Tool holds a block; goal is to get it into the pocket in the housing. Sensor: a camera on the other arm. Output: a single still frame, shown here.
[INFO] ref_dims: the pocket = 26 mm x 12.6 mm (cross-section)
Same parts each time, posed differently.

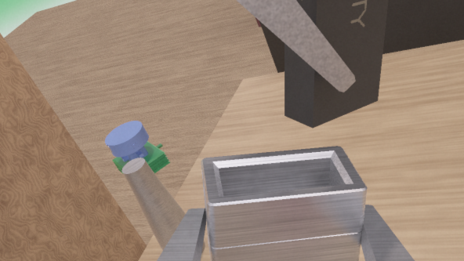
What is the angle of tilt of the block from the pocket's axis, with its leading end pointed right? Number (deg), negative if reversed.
0.6
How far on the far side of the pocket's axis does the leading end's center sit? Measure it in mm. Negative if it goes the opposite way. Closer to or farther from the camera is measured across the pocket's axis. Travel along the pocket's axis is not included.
21
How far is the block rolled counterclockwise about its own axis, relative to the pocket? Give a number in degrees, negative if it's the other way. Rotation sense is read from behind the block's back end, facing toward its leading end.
31.4
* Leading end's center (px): [332, 108]

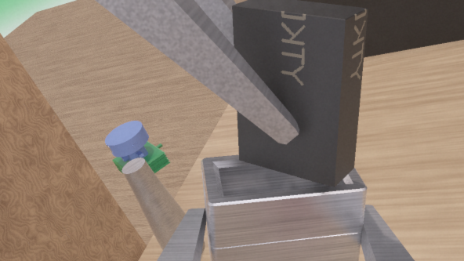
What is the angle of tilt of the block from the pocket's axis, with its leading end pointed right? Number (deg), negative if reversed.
0.3
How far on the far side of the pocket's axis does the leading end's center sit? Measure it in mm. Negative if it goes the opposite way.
-1
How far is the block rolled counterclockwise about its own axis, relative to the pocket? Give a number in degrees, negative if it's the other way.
-41.8
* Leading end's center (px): [295, 164]

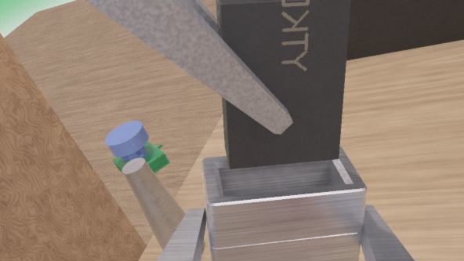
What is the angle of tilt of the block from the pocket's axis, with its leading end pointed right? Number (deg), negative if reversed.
0.0
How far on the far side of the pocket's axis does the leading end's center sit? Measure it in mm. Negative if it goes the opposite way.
0
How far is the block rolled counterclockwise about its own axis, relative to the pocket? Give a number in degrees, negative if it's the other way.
0.0
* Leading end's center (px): [280, 153]

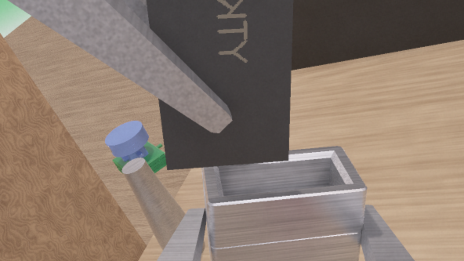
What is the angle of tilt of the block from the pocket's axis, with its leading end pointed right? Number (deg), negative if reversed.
-0.6
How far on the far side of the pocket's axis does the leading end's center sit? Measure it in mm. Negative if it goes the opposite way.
-8
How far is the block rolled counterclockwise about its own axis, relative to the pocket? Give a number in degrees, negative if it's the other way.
-0.7
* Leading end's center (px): [226, 153]

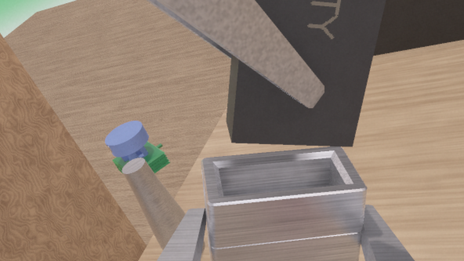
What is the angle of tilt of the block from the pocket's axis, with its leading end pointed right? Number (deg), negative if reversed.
-7.2
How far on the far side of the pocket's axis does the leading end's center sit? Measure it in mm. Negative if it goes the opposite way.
-8
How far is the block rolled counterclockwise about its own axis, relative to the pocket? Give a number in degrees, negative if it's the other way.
-0.3
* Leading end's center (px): [288, 134]

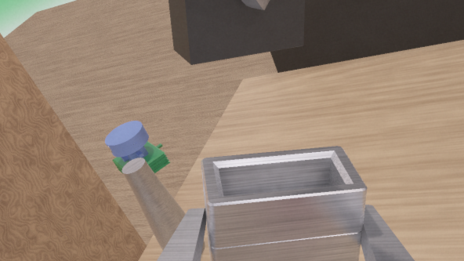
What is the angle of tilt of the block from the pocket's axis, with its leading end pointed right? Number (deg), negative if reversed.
0.0
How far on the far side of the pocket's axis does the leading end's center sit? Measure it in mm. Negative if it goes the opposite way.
1
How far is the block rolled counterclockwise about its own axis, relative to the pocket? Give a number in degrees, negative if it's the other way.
16.9
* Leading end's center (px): [239, 48]

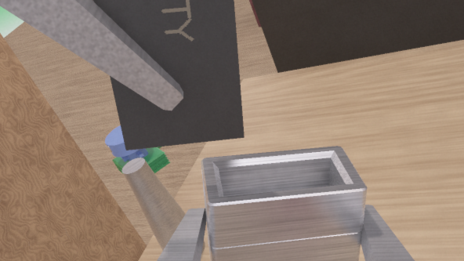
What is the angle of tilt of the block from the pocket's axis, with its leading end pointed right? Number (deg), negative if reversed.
2.0
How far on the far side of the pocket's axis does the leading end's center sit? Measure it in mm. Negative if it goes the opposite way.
-2
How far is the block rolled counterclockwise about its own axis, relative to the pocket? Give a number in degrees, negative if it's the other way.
-1.1
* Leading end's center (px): [185, 133]

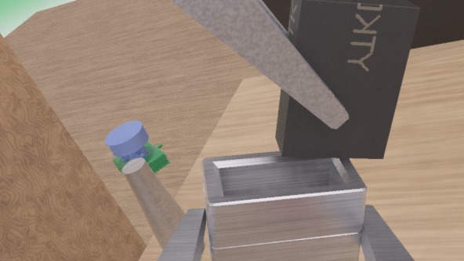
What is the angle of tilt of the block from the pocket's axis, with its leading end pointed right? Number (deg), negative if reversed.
-6.1
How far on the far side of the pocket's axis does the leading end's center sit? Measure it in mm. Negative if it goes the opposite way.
7
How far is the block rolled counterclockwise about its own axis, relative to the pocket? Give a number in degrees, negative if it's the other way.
-2.0
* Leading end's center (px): [328, 148]
